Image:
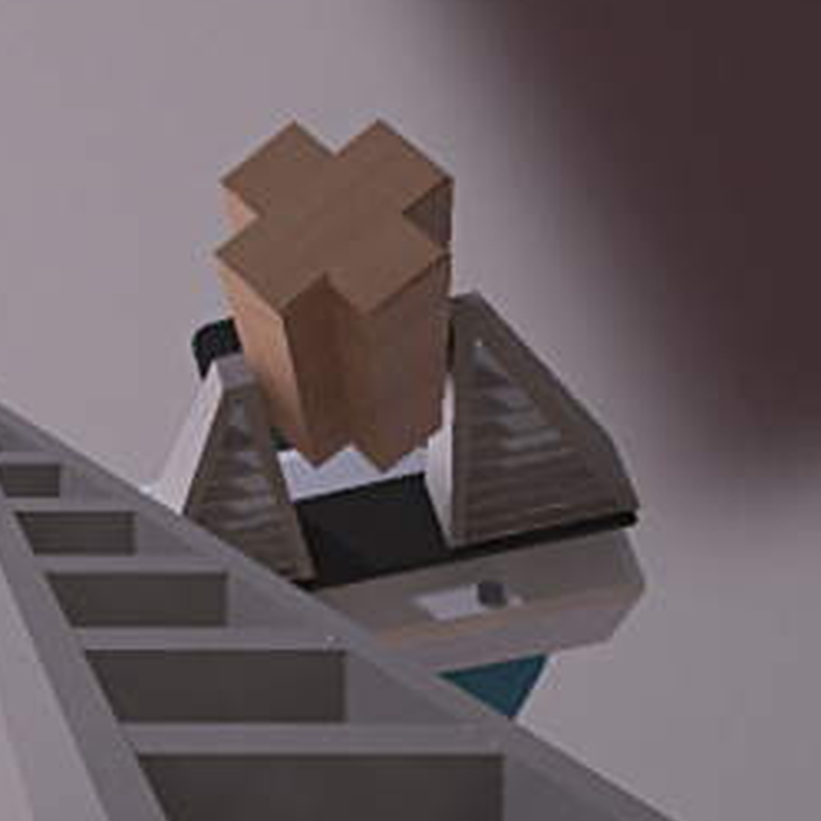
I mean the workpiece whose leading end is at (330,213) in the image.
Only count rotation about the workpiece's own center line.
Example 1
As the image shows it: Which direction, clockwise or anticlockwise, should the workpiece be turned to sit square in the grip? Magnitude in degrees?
clockwise, 26°
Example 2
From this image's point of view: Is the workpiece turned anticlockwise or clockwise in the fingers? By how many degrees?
anticlockwise, 26°
